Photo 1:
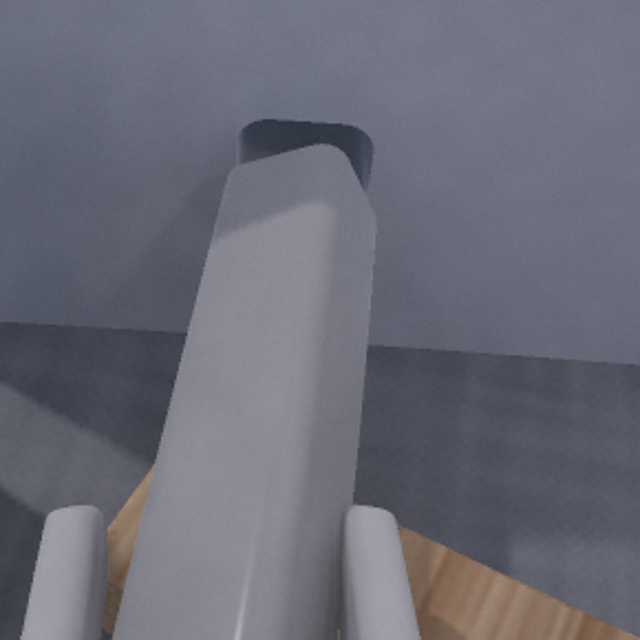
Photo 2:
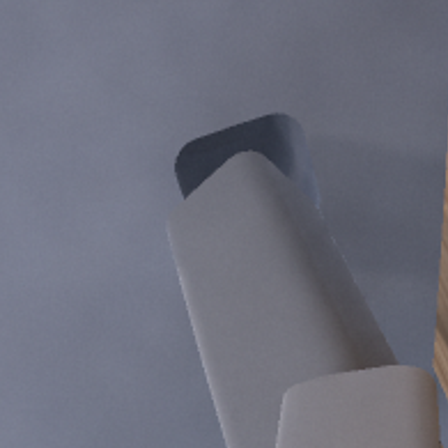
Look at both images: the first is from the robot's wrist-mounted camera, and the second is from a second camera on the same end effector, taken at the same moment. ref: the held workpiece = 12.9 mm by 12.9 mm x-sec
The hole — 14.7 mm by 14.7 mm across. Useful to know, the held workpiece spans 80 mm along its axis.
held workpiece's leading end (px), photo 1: [302, 201]
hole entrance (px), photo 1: [302, 175]
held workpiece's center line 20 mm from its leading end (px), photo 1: [278, 353]
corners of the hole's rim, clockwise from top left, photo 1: [236, 117], [377, 127], [361, 228], [235, 219]
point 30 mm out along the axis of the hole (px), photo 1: [296, 399]
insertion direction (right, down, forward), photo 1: [0.08, -0.80, 0.59]
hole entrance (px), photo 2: [249, 184]
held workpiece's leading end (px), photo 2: [242, 219]
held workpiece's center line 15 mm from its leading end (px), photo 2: [277, 307]
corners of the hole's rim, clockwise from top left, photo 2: [166, 148], [297, 105], [326, 217], [205, 259]
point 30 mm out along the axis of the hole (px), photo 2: [320, 340]
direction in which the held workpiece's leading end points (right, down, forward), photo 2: [-0.34, -0.62, 0.71]
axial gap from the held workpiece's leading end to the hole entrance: 6.8 mm
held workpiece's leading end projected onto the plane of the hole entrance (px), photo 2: [231, 190]
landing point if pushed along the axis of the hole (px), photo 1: [303, 160]
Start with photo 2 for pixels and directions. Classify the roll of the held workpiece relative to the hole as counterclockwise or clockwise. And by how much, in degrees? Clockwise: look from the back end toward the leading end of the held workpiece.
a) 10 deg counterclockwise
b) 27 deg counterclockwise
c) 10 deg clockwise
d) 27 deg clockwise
b
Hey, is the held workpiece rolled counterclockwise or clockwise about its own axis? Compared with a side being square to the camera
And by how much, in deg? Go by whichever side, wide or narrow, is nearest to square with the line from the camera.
24 deg counterclockwise
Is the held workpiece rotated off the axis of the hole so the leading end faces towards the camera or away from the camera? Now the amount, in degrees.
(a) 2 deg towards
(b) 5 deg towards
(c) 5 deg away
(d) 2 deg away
b
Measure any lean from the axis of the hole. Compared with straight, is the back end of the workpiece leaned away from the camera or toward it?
Away from the camera
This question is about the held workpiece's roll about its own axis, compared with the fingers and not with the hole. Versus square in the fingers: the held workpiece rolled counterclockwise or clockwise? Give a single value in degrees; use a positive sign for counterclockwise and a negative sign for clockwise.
27
